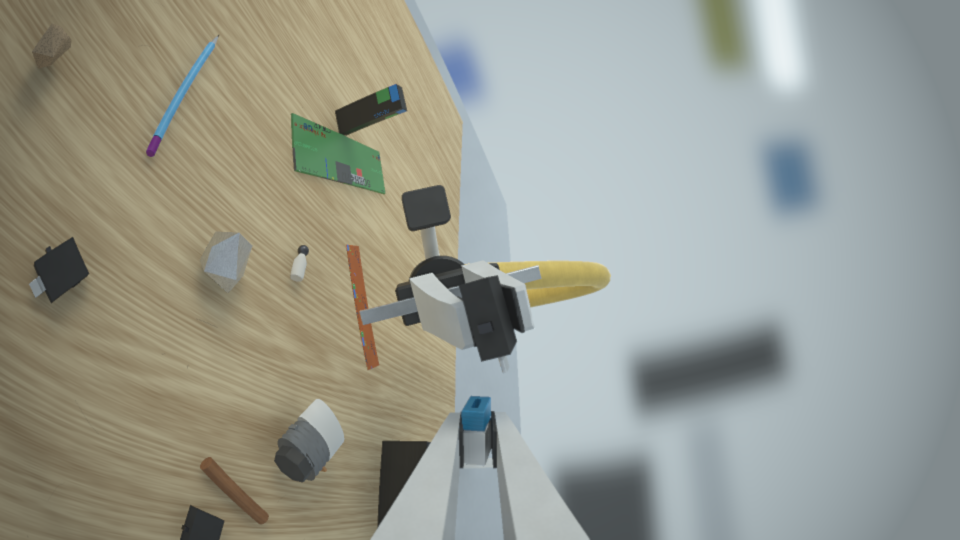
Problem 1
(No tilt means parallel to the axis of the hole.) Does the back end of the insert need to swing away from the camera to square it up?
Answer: No

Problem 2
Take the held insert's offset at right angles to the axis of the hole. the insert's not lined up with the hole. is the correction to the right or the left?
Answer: to the left

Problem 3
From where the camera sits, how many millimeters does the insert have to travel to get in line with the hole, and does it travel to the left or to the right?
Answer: 12 mm, to the left

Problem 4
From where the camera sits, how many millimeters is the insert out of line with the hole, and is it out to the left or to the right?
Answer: 12 mm, to the right

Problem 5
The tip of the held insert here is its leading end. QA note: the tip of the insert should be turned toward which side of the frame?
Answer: Left

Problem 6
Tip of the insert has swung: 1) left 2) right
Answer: 2

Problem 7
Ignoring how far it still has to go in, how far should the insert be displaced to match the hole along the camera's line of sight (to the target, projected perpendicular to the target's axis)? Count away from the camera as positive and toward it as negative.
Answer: +4 mm

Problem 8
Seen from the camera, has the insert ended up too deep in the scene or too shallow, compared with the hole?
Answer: Too shallow
